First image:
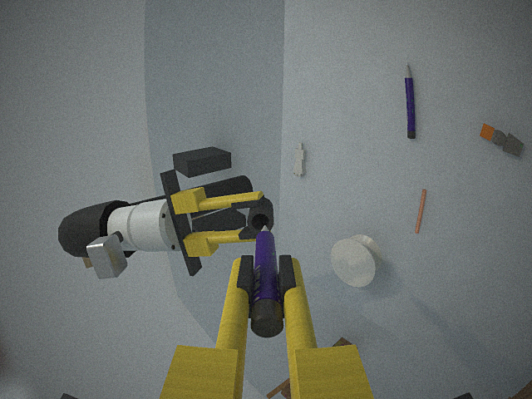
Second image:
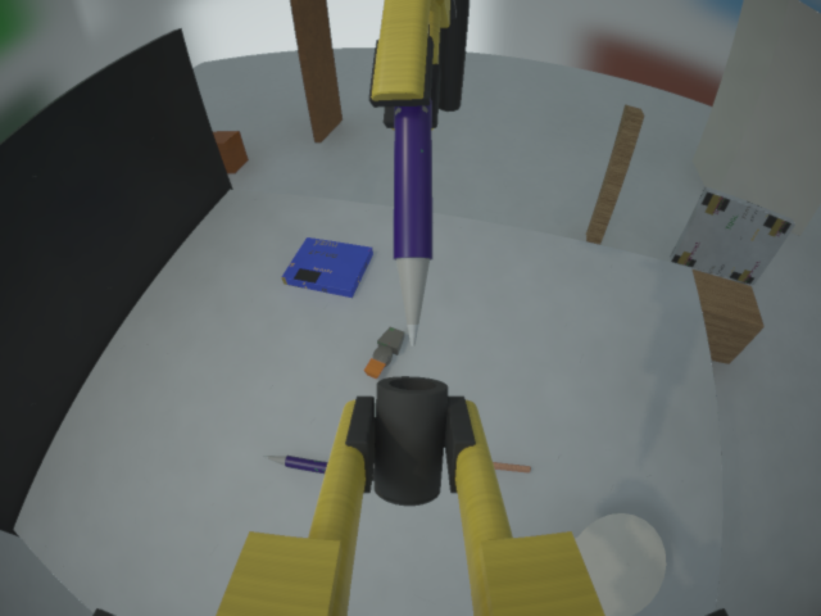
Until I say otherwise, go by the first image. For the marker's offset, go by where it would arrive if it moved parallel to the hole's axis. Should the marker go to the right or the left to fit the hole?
It should go to the left.
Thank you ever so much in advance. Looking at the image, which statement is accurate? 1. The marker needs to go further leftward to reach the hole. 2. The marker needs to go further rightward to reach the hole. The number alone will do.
1
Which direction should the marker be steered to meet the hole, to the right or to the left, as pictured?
It should be steered to the left.
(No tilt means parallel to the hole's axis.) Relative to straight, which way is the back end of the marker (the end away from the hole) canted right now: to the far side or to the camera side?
Camera side
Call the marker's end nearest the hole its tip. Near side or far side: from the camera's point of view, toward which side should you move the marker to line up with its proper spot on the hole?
Far side
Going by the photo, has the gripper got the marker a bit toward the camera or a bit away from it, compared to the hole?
A bit toward the camera, 1.5 mm.
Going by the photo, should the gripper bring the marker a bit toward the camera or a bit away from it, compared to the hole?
A bit away from the camera, 1.5 mm.
